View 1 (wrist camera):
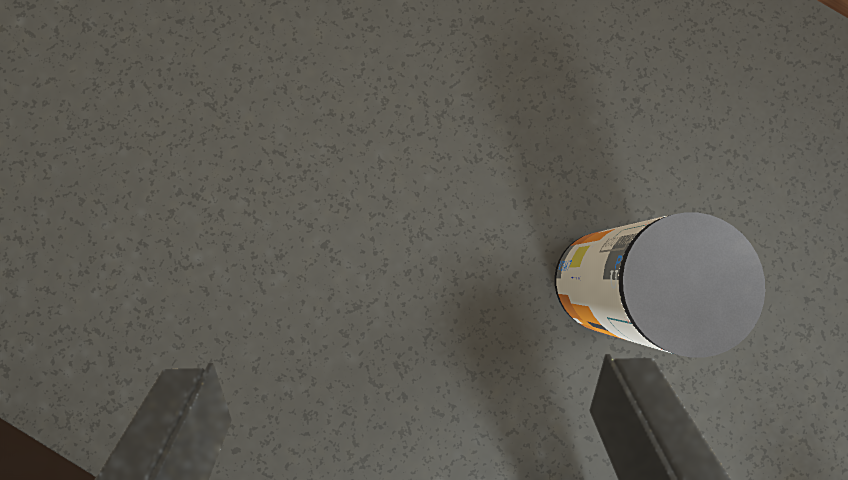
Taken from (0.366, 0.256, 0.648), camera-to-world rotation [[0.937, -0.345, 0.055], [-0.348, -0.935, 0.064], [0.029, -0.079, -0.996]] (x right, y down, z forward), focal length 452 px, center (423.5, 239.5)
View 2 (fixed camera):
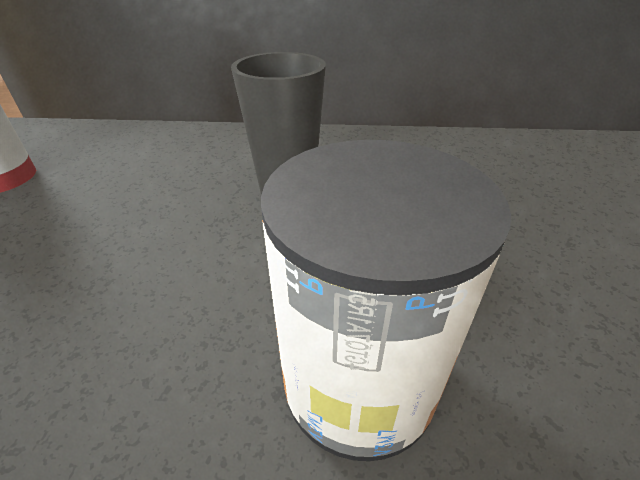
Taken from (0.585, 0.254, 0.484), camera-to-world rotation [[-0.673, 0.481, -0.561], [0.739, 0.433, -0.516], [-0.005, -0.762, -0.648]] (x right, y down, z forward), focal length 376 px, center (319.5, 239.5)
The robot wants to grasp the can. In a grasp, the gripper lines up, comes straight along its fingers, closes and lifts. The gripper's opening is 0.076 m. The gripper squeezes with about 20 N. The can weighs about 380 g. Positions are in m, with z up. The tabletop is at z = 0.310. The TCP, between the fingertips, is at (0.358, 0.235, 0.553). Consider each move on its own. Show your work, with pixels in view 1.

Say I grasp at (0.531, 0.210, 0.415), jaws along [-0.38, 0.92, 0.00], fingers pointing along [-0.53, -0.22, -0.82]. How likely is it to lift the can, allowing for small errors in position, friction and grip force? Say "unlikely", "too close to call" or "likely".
Open fingertips: (686, 196) and (788, 303)
Their height above the table: 0.105 m
Way in: clear.
The fingers overlap it by 0.007 m from their tips.
They meet a corner or a slope.
That's too steep for friction to hold.
Answer: unlikely

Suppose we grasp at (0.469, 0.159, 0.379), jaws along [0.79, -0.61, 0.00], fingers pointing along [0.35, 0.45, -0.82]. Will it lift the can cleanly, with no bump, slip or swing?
Open fingertips: (570, 349) and (692, 387)
Their height above the table: 0.069 m
Way in: clear.
Between the pads: nothing. They close 0.011 m to the side of it.
Answer: No.

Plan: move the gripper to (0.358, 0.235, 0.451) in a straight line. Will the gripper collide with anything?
Path of the gripper's tip: (412, 387) to (411, 328)
Height above the table: 0.243 m to 0.141 m
Nothing is in the way.
Answer: No.
